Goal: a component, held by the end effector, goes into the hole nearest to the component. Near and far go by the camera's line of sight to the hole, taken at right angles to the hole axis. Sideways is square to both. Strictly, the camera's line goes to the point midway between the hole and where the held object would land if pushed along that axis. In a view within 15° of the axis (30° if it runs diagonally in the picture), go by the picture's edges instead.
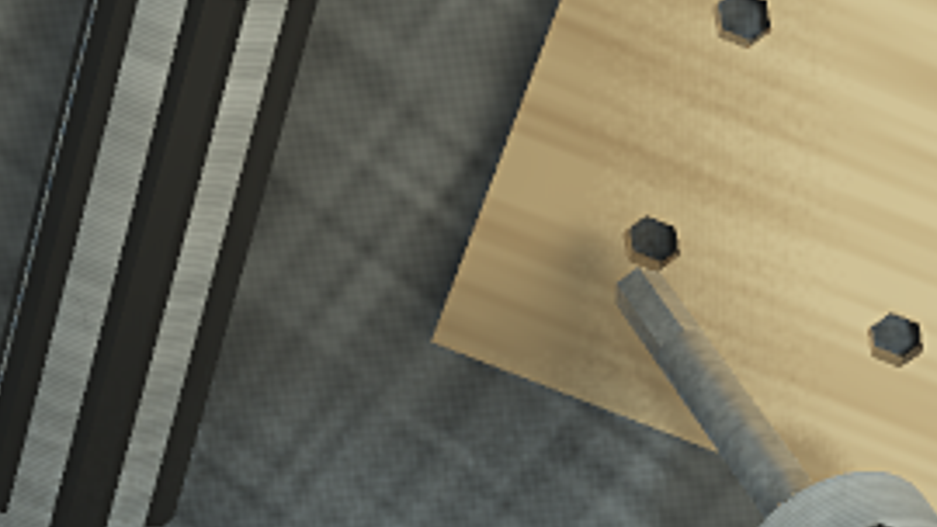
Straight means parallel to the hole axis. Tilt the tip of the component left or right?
Right

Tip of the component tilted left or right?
Left

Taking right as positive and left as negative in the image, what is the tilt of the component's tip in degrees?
-35°

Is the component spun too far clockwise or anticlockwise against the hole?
clockwise

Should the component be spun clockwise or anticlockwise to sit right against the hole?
anticlockwise

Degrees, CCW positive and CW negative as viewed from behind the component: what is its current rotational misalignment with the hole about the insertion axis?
-8°
